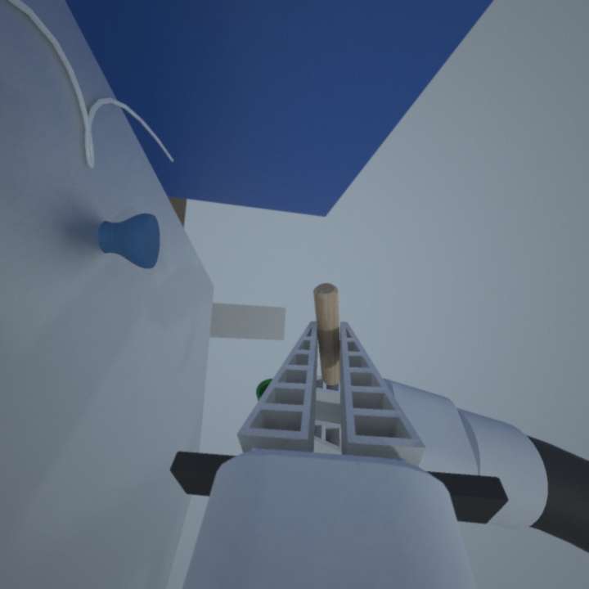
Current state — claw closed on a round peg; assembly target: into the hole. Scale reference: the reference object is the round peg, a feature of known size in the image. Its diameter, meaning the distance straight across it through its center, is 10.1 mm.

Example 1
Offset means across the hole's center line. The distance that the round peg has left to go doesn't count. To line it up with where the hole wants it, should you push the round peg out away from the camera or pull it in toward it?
Pull in

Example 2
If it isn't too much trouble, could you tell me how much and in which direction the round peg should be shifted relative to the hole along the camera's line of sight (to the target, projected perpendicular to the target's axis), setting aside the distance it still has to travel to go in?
1.3 mm toward the camera

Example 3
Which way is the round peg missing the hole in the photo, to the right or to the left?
It's missing it to the right.

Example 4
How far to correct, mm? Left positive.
33.3 mm

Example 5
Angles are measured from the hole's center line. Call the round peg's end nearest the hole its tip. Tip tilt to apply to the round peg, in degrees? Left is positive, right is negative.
+3.0°
